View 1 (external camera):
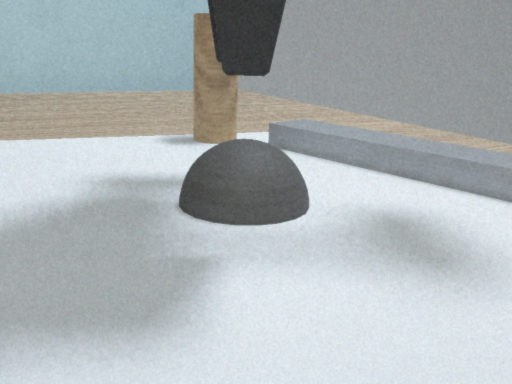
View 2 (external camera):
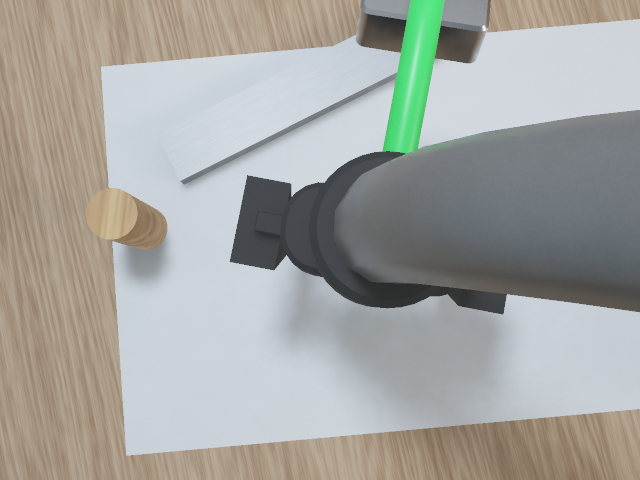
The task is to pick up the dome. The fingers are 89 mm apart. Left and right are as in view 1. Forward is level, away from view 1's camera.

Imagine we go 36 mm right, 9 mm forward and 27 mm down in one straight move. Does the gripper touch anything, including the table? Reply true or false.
false
